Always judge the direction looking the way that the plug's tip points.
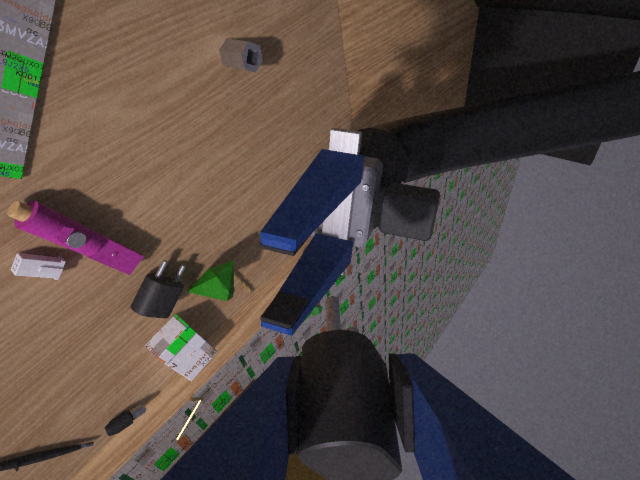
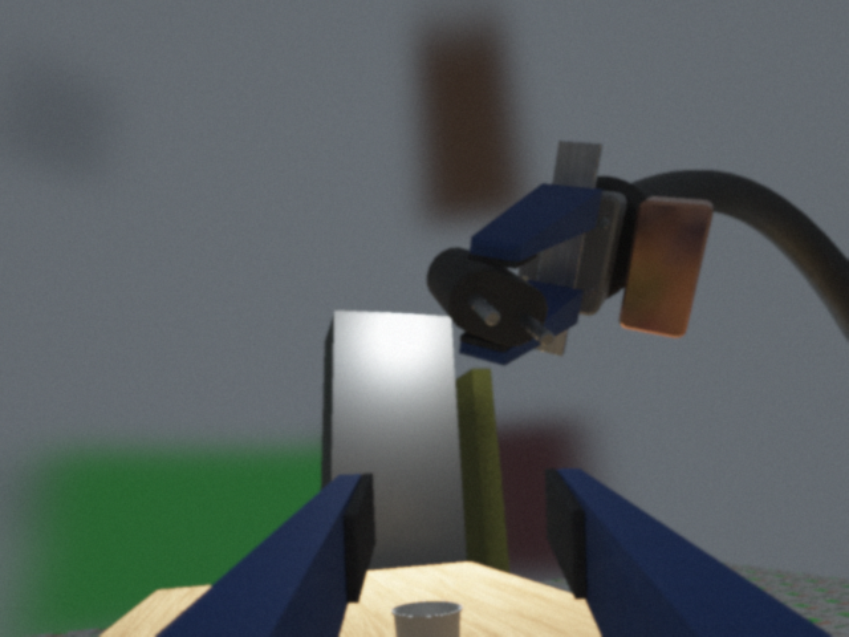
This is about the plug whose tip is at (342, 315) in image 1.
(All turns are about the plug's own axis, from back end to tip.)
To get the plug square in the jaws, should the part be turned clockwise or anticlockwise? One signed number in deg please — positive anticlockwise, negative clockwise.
-21
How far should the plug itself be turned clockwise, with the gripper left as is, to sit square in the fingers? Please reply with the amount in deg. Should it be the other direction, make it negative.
21
